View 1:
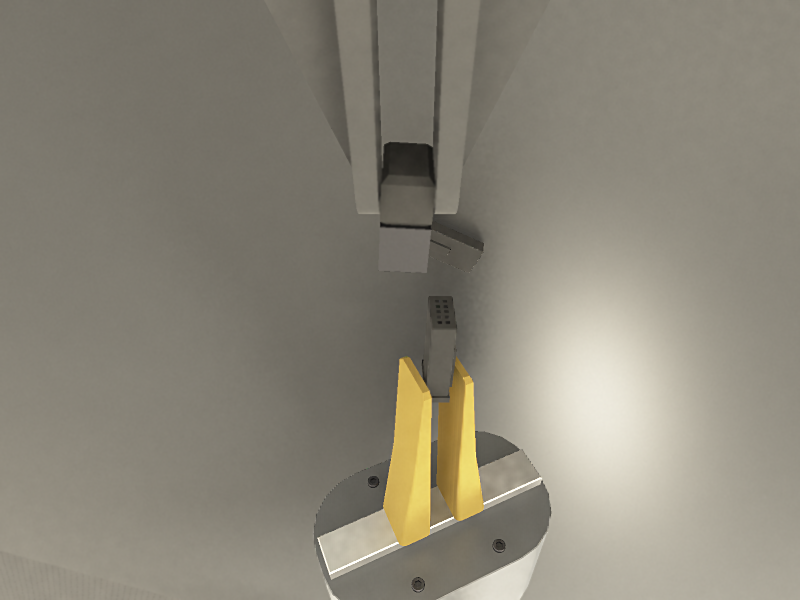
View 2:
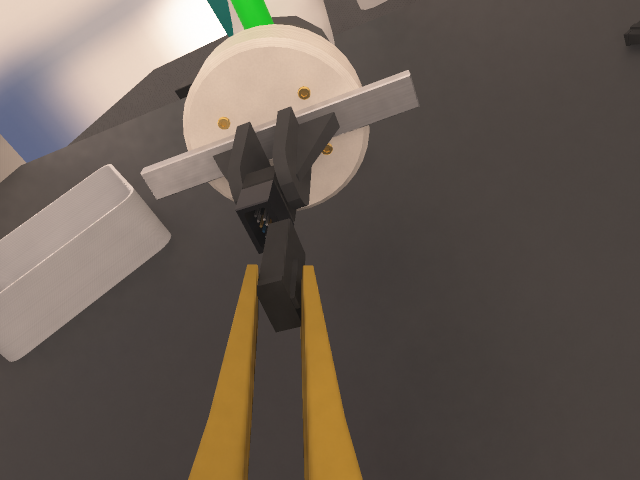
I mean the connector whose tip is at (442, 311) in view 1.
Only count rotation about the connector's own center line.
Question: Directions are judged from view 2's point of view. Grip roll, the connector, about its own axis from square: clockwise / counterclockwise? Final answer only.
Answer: Counterclockwise
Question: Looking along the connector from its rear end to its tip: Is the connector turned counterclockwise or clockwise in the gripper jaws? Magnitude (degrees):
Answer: Counterclockwise, 21.6°
